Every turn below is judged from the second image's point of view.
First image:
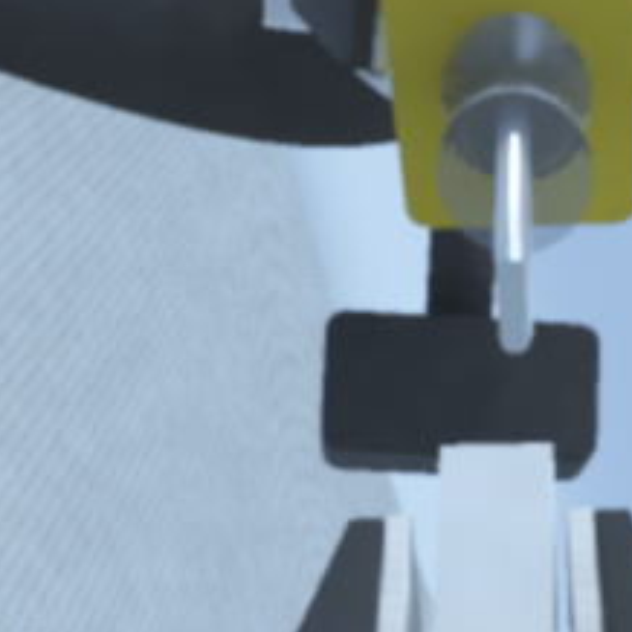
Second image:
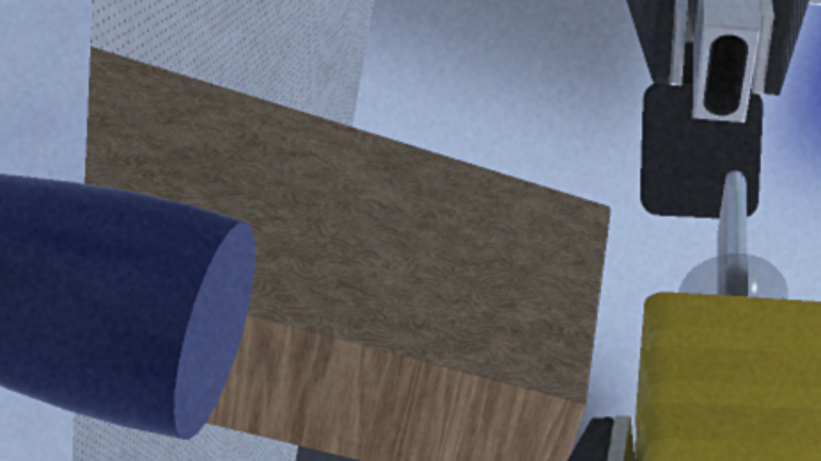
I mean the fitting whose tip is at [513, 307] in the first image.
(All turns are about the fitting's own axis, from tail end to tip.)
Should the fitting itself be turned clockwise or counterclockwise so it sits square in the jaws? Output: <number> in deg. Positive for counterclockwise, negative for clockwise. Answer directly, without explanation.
9
